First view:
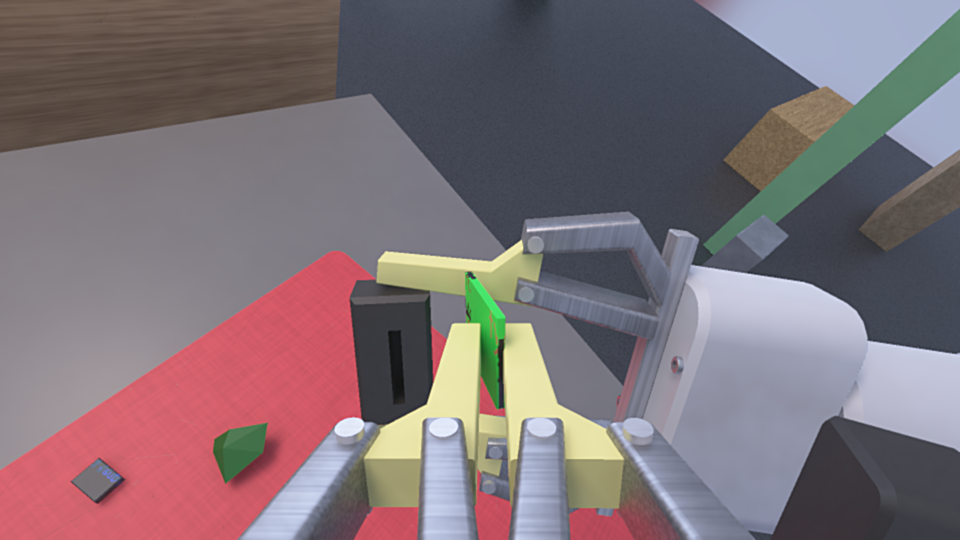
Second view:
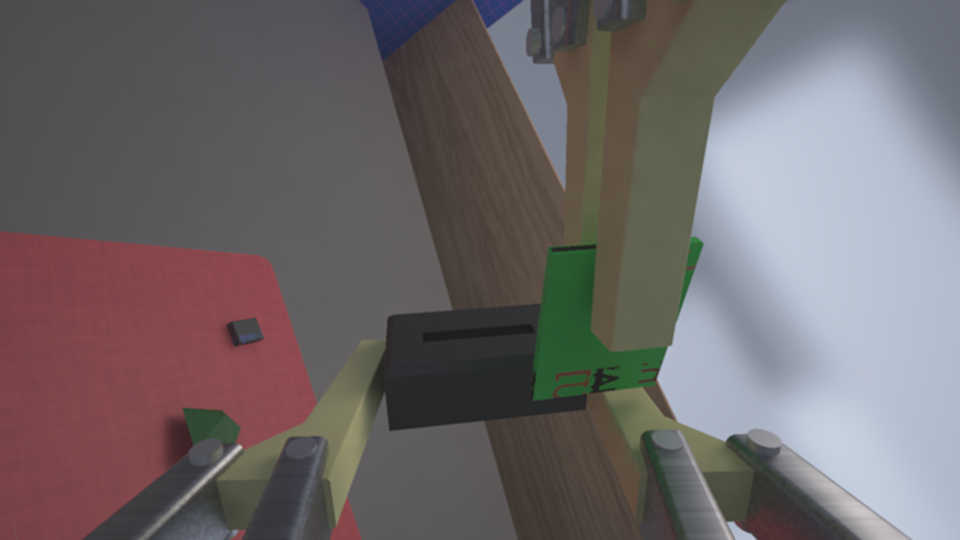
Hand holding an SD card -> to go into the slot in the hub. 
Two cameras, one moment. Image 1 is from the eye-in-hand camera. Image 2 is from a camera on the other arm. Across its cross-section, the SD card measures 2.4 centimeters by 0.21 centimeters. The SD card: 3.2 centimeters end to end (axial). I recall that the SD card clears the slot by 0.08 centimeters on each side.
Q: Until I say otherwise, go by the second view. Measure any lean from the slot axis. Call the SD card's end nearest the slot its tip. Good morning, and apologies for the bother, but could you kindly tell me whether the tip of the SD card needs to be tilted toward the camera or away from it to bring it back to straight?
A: Toward

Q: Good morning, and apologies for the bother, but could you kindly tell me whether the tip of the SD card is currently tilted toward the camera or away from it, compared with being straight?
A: Away

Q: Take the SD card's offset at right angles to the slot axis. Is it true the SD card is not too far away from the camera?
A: Yes

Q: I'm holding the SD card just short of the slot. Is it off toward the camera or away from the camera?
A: It's off toward the camera.

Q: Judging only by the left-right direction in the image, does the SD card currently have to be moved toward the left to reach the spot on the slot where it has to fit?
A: Yes

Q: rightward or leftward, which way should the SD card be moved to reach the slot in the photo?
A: leftward

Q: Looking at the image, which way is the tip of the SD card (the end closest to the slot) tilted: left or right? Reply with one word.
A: left
